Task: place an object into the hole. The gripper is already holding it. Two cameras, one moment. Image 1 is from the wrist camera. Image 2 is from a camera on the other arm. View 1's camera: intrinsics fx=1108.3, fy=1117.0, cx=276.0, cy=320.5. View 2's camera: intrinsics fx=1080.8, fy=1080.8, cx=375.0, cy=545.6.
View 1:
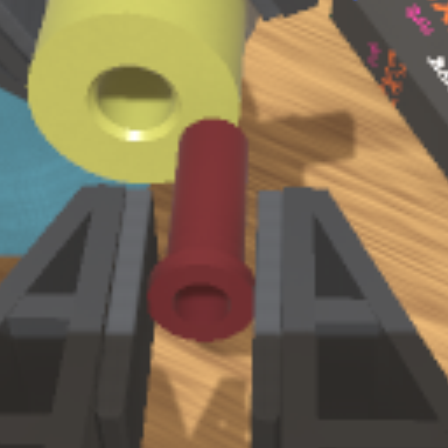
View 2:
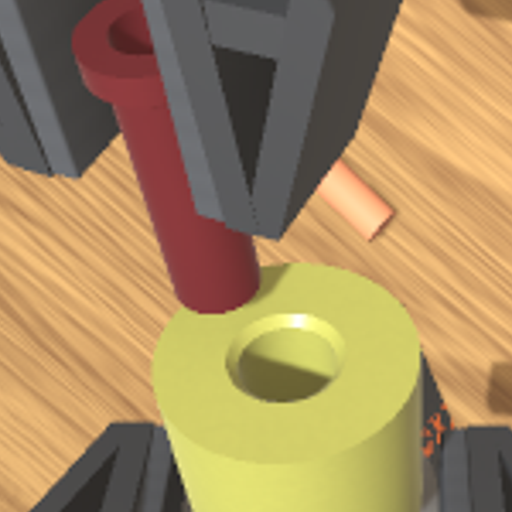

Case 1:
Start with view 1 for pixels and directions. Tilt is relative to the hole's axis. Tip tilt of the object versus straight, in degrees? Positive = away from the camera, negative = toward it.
+3°

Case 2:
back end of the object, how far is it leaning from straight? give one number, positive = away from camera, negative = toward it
-3°

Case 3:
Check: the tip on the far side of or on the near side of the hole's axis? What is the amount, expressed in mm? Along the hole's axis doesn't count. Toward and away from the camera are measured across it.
Far side, 2.3 mm
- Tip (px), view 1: (213, 147)
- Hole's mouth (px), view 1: (134, 104)
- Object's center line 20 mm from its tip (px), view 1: (202, 292)
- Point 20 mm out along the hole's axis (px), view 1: (108, 253)
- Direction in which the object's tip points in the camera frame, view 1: [0.01, -0.73, 0.68]
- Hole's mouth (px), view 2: (285, 356)
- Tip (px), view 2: (217, 281)
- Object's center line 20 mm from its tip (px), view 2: (153, 51)
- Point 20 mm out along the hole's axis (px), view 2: (248, 130)
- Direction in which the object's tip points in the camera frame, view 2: [0.08, 0.51, 0.85]
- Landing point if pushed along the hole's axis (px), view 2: (221, 298)
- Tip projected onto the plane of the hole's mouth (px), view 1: (214, 135)

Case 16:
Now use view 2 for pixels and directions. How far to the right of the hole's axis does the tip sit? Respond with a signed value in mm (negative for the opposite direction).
-4.1
